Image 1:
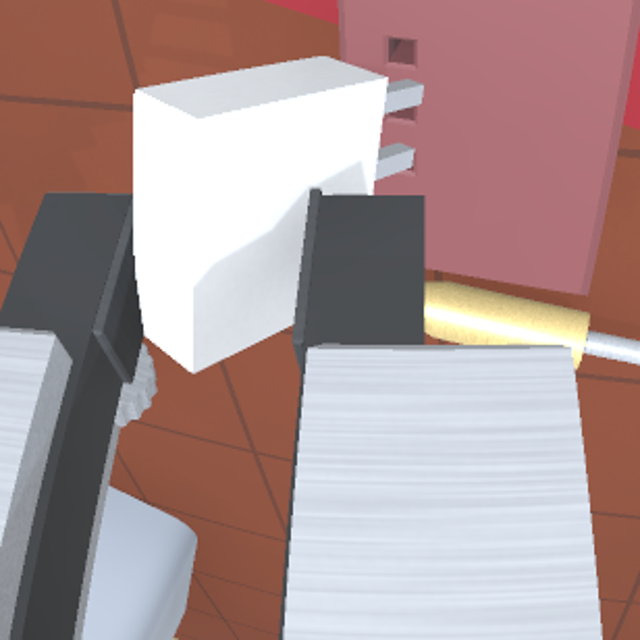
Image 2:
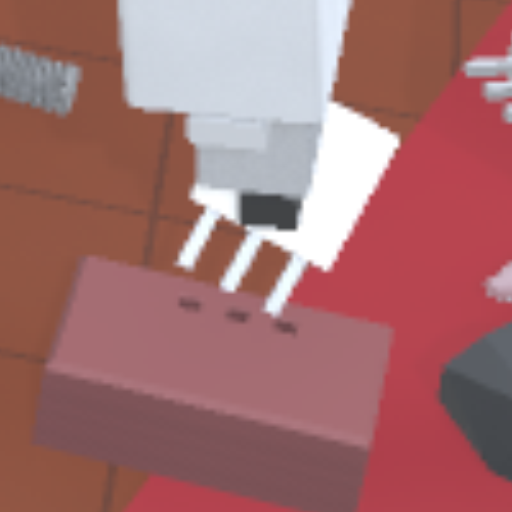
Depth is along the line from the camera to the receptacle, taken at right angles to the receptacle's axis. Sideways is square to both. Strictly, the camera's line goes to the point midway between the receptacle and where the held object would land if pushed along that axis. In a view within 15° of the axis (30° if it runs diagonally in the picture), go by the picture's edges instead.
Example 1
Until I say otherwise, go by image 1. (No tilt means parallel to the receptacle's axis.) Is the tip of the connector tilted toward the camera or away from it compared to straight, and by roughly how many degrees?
Away from the camera, 8°
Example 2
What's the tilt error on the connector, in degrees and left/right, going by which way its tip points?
28° right
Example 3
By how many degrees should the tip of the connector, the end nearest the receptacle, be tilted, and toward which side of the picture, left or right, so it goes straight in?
28° to the left
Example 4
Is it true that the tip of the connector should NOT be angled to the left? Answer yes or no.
no
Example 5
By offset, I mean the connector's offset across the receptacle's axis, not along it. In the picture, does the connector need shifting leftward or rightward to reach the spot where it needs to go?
It needs shifting leftward.
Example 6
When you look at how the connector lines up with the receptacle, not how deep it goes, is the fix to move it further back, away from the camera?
No
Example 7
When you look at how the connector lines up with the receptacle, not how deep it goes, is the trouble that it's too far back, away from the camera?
Yes
